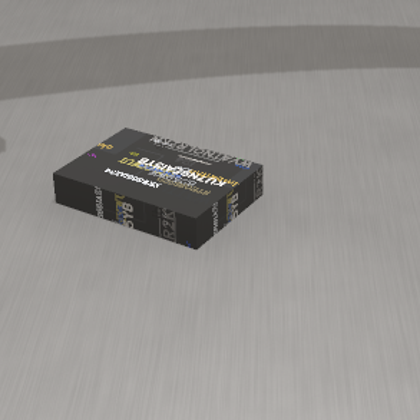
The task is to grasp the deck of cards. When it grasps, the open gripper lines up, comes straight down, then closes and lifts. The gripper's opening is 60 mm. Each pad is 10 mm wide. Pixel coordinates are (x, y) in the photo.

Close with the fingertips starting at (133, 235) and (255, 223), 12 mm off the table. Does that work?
No.
